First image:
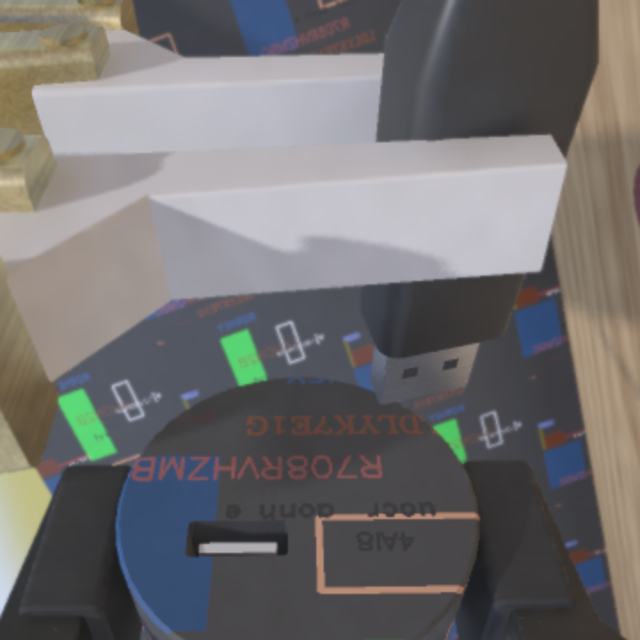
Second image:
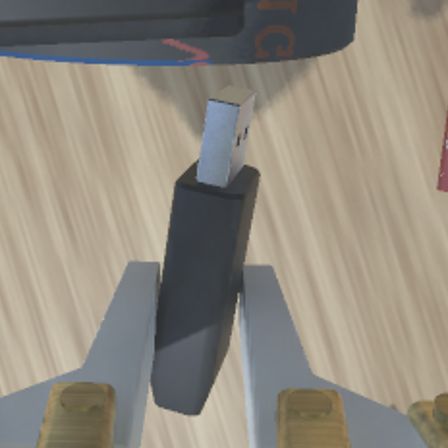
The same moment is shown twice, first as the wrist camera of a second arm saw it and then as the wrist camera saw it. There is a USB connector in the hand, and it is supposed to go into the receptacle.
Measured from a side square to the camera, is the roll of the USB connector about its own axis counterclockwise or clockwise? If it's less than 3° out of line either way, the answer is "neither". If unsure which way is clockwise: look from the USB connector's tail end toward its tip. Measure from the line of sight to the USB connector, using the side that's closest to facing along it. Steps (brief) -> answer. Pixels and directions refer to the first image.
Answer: Across its tip, its midline runs from (374, 392) to (459, 374)
Square to the camera, that would run from (373, 374) to (463, 393)
So it's rolled about 30° counterclockwise
Answer: counterclockwise
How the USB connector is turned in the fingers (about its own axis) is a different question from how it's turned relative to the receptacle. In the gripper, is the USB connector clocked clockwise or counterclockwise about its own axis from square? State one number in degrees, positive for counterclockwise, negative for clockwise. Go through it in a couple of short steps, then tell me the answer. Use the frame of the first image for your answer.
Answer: Across its tip, its midline runs from (374, 392) to (459, 374)
Square in the fingers, that would run from (372, 384) to (462, 383)
So it's rolled about 14° counterclockwise
Answer: 14
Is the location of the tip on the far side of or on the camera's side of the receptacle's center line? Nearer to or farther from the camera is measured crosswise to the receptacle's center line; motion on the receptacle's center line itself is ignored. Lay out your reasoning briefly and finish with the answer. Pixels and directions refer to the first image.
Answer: The first image: tip at (417, 383), receptacle at (237, 538)
The second image: tip at (233, 94), receptacle at (82, 38)
Let g be the gap along the axis, d the offset away from the first image's camera, and s the offset to the right in the first image
s ≈ 22.2 mm
In the first image it looks 16.4 mm out along the axis: 0.55 g + 0.81 d - 0.19 s = 16.4
In the second image it looks 7.4 mm out along the axis: 0.99 g + 0.01 d - 0.13 s = 7.4
Solving: g = 10.2 mm, d = 18.5 mm
Answer: far side
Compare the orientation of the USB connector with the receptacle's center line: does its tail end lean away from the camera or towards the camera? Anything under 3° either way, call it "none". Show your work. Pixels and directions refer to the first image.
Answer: If it were straight, the USB connector would be seen about 46° from end-on
It's seen about 40° from end-on
Its tail end leans 46 - 40 = 6° towards the camera, so its tip points away from the camera
Answer: towards
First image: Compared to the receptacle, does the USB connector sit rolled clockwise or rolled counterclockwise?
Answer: counterclockwise
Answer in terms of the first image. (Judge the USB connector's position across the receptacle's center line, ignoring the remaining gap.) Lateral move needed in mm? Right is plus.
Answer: -22.2 mm
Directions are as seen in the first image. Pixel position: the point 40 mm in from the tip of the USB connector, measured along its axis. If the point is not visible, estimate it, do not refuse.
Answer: (481, 90)
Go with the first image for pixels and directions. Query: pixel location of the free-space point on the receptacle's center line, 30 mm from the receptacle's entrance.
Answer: (215, 361)
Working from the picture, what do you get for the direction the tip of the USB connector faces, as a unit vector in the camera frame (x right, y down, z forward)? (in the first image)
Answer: [-0.01, 0.60, 0.80]
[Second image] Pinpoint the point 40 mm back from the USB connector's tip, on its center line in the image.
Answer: (193, 339)
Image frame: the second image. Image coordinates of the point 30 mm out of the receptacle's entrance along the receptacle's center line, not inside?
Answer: (89, 296)
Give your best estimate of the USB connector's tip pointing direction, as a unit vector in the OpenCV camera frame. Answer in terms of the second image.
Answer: [0.15, -0.94, -0.32]
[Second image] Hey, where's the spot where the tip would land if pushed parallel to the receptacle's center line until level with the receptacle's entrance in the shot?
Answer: (236, 20)
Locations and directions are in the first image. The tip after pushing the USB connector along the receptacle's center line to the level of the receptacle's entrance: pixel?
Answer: (409, 434)
